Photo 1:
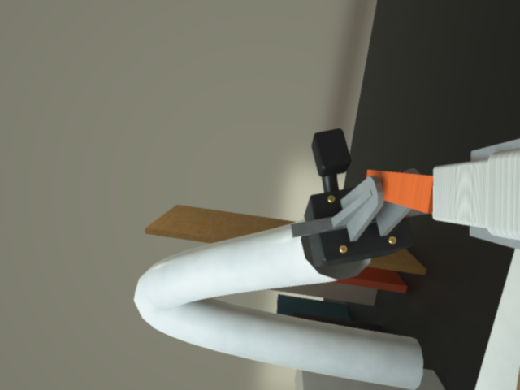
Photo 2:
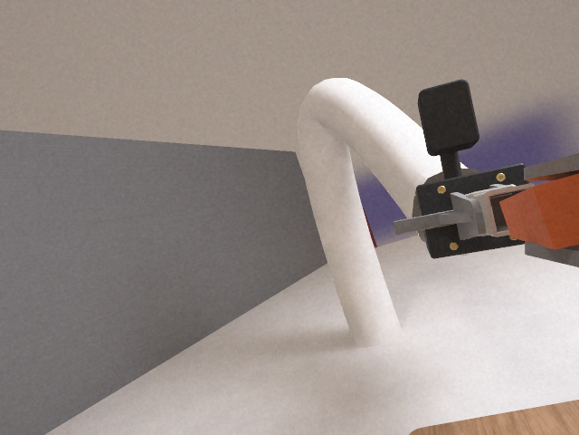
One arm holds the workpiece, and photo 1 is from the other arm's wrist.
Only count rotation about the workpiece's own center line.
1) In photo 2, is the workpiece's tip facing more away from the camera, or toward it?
Away
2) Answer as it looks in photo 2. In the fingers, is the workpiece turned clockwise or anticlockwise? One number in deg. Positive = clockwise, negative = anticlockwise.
-16
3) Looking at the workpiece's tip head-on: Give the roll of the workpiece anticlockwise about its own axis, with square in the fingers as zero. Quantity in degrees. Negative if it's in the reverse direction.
-16
